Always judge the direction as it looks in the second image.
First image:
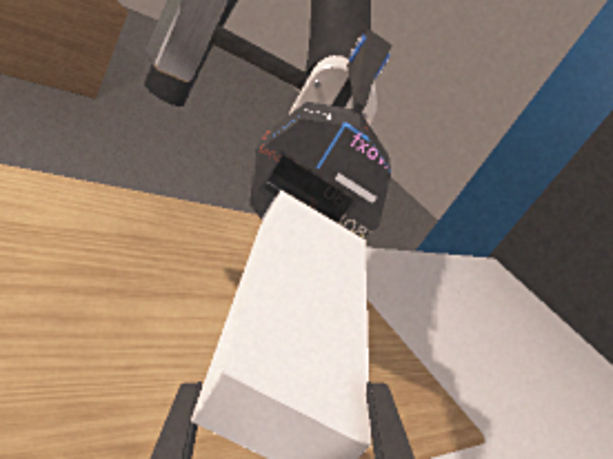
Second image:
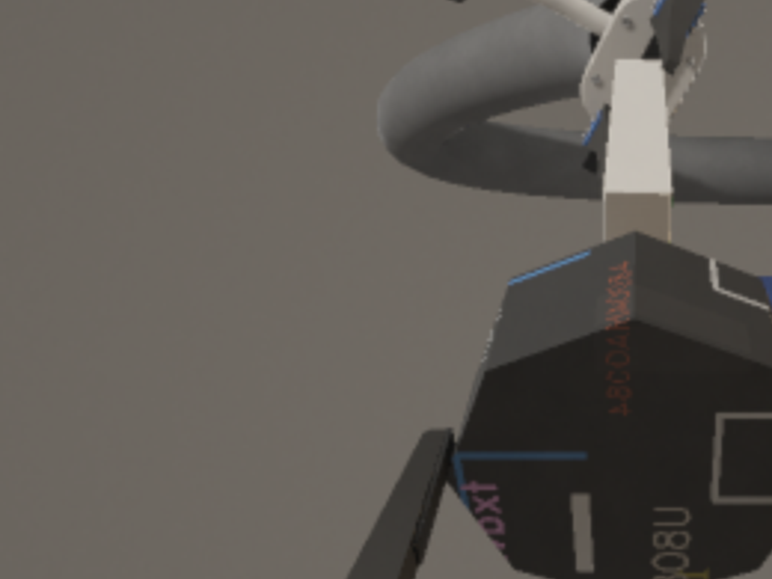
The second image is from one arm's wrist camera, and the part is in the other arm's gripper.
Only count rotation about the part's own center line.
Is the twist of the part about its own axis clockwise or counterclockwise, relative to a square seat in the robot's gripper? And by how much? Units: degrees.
counterclockwise, 30°
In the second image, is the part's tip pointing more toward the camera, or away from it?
toward
